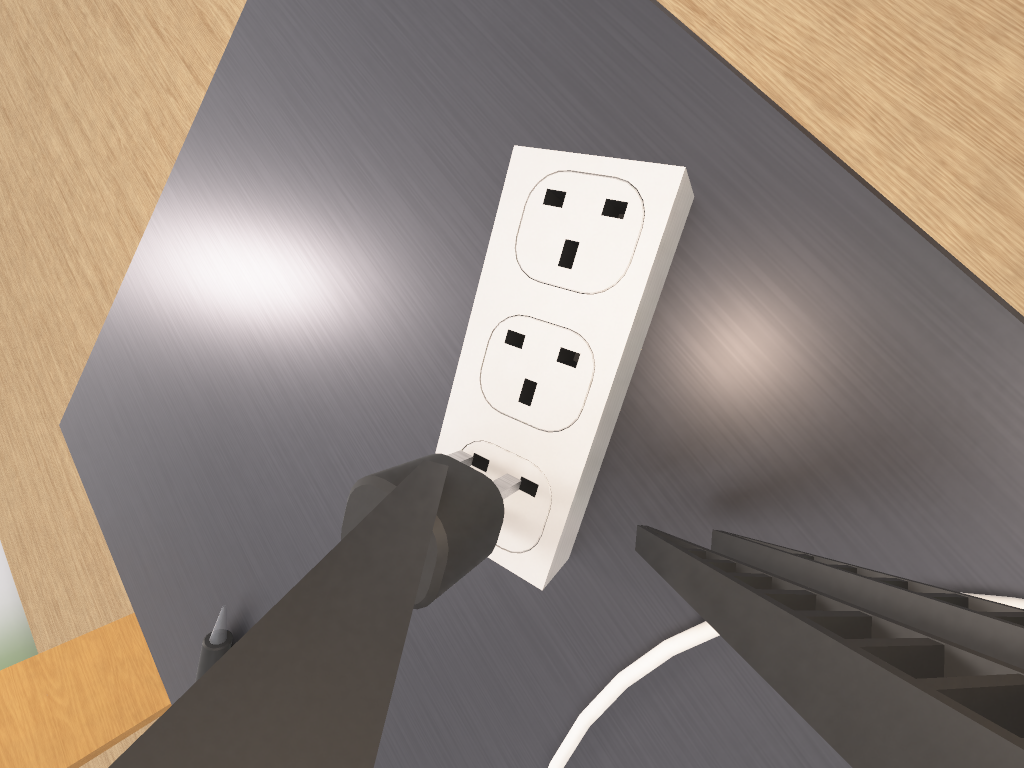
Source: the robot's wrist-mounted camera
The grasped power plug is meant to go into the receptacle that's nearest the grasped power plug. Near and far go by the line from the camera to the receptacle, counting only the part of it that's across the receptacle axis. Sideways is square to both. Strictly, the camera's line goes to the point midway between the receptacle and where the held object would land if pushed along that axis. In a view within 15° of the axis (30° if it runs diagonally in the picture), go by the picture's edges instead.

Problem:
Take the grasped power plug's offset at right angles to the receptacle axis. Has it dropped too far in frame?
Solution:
No

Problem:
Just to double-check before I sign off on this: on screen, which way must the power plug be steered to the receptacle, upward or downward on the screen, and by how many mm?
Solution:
Downward, 4 mm

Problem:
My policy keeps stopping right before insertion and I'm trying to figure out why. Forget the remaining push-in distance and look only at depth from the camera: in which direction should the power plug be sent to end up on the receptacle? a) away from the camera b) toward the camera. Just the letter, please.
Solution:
b

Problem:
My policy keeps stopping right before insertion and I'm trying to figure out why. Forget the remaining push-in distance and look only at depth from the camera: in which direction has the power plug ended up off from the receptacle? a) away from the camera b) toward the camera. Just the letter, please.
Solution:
a
